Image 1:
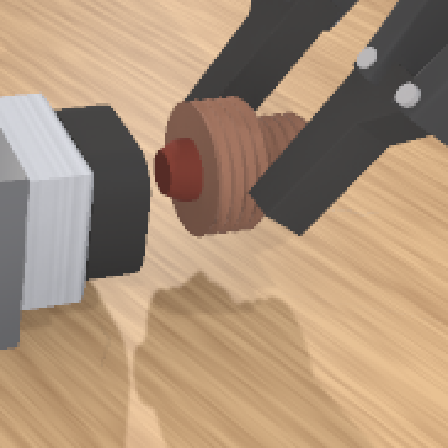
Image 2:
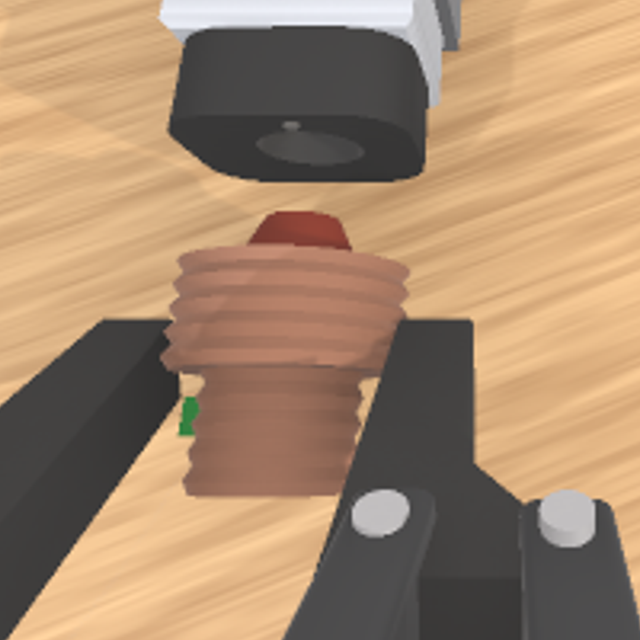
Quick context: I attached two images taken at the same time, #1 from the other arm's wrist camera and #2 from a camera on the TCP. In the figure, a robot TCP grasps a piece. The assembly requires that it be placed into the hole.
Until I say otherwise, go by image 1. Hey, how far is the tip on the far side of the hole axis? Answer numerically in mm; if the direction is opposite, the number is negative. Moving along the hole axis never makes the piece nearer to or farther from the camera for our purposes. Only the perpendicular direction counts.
0.1

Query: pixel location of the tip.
(162, 172)

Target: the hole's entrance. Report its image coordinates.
(118, 177)

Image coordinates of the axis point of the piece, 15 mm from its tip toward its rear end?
(226, 164)

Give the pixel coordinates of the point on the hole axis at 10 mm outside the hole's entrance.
(162, 172)

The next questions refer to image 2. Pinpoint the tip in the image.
(303, 219)

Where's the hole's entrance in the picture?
(311, 148)

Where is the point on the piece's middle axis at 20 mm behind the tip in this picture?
(284, 380)

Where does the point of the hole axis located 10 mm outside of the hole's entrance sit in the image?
(302, 220)

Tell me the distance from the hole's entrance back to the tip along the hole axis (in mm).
9.9

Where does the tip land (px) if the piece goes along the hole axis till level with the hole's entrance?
(311, 149)

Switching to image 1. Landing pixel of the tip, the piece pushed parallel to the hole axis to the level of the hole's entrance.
(118, 178)
